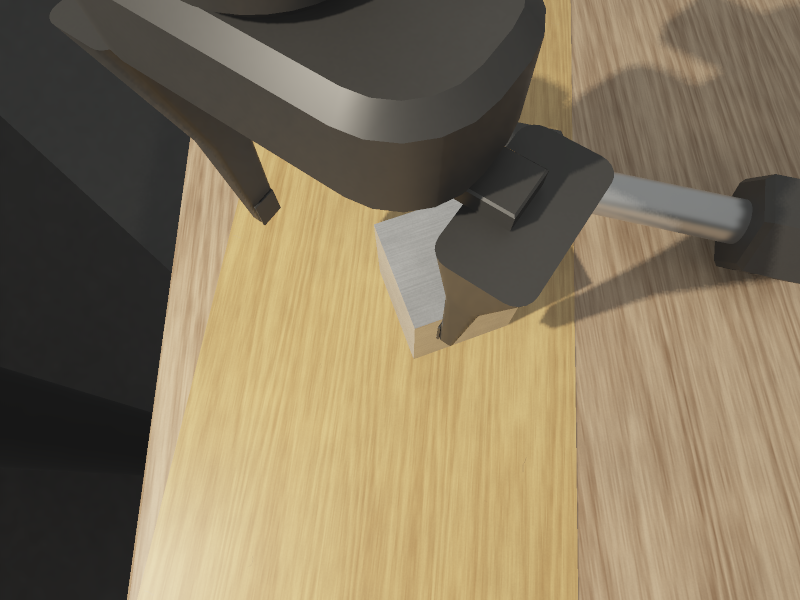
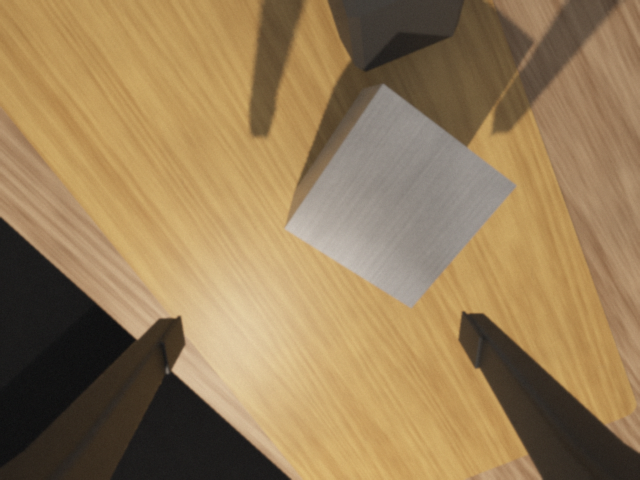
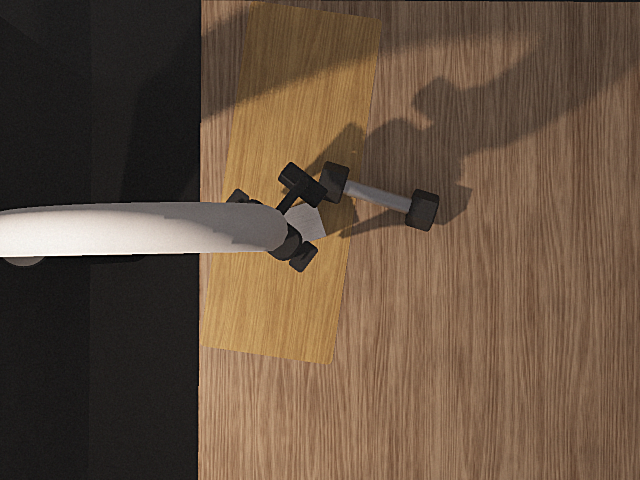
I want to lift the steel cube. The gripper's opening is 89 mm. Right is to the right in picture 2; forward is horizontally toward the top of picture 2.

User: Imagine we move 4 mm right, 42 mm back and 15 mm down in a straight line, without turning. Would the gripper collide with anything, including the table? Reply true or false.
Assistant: false
